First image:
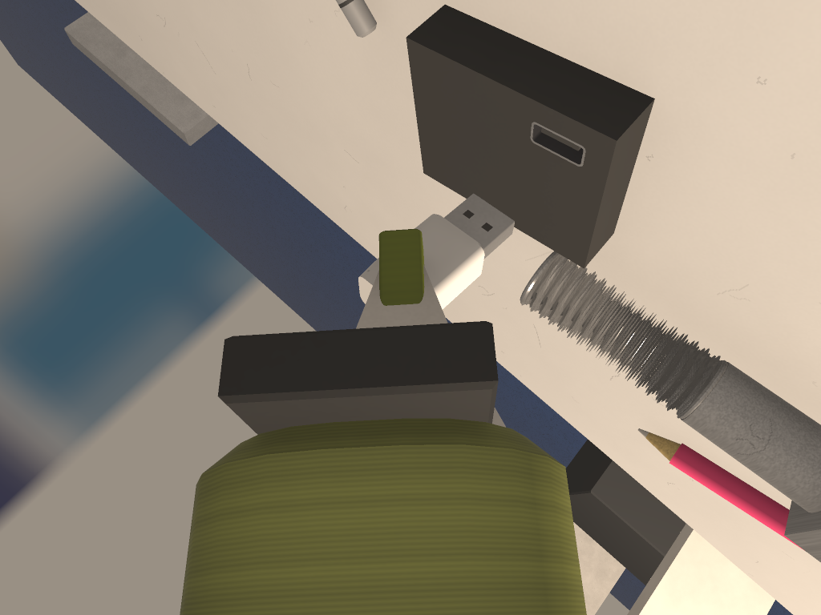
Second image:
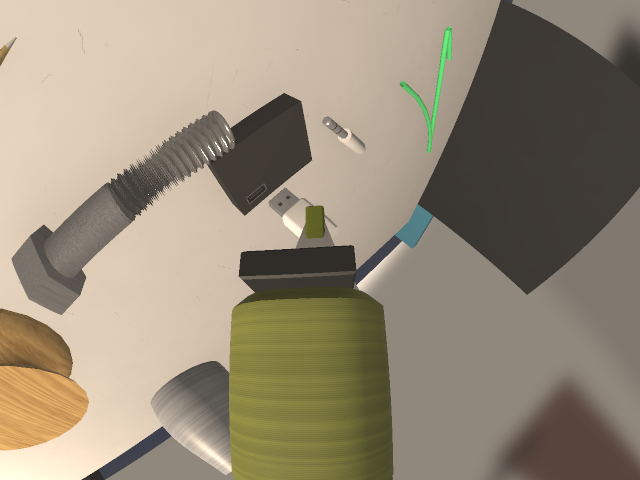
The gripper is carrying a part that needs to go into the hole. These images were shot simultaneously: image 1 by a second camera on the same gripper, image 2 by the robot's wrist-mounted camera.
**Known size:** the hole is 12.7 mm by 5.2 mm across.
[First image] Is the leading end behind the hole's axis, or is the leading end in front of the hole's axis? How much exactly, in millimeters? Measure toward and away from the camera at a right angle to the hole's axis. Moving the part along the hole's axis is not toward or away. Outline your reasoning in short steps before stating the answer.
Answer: The first image: leading end at (493,213), hole at (557,144)
The second image: leading end at (277,196), hole at (256,193)
Let g be the gap along the axis, d the offset away from the first image's camera, and s the offset to the right in the first image
s ≈ 0.2 mm
In the first image it looks 19.9 mm out along the axis: 0.79 g + 0.61 d = 19.9
In the second image it looks 8.8 mm out along the axis: 0.78 g - 0.49 d - 0.38 s = 8.8
Solving: g = 17.6 mm, d = 9.9 mm
Answer: Behind, 9.9 mm

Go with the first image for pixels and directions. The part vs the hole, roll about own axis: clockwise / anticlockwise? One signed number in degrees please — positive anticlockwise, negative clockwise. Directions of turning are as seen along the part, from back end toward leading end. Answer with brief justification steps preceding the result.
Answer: Across its leading end, its midline runs from (472,199) to (514,227)
Matched to the hole, that would run from (472,200) to (514,226)
So it's rolled about 2° clockwise
Answer: -2

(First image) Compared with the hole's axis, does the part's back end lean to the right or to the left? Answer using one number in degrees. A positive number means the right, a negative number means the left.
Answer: -5

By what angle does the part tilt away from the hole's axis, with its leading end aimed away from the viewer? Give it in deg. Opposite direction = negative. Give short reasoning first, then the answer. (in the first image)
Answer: If it were straight, the part would be seen about 61° from end-on
It's seen about 55° from end-on
Its back end leans 61 - 55 = 6° toward the viewer, so its leading end points away from the viewer
Answer: 6
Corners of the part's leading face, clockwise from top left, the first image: (473,192), (515,220), (512,234), (471,206)
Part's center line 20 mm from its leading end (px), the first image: (432,264)
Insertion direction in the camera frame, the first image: [0.65, -0.69, 0.31]
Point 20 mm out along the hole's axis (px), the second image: (278,213)
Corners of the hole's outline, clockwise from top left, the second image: (246,198), (263,183), (266,189), (249,203)
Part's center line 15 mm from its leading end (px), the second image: (297,214)
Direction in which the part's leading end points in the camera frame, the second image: [-0.73, -0.63, 0.25]
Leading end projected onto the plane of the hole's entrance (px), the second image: (257,179)
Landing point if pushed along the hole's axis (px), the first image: (539,164)
